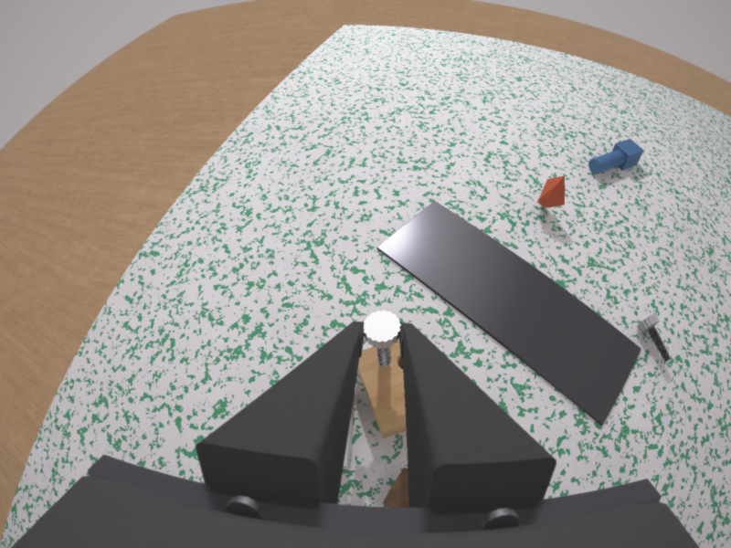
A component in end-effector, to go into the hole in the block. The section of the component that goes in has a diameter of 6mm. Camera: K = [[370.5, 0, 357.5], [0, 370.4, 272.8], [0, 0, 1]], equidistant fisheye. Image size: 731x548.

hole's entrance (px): (405, 362)
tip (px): (384, 360)
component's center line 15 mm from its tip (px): (383, 343)
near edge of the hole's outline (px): (405, 369)
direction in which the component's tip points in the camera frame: [0.10, 0.67, 0.74]
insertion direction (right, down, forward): [0.07, 0.57, 0.82]
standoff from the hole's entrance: 3 mm
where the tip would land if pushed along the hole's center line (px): (384, 363)
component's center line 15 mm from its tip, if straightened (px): (384, 347)
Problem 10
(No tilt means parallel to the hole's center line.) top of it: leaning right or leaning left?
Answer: left
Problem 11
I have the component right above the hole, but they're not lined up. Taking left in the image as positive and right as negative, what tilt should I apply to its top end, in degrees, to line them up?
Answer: -1.9°
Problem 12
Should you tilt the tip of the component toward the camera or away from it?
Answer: away
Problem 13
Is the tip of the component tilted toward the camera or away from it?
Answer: toward
